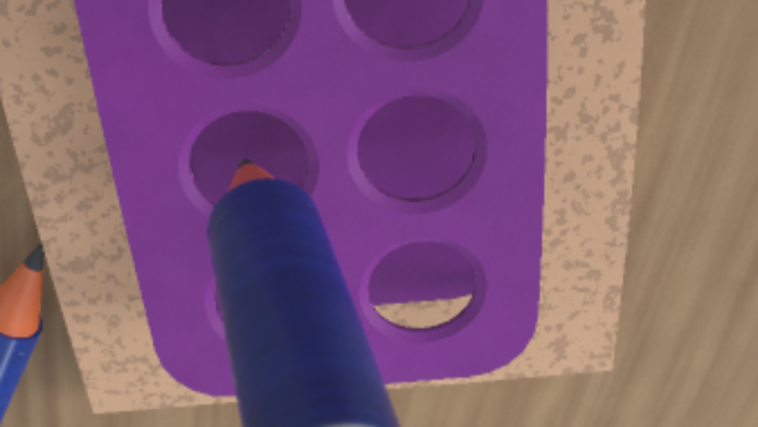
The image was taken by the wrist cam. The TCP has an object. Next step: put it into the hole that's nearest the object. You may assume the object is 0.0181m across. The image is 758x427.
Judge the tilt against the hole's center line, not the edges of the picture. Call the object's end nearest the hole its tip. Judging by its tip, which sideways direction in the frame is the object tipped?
Left
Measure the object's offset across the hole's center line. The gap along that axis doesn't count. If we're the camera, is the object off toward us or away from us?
toward us
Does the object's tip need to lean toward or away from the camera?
It needs to lean toward the camera.
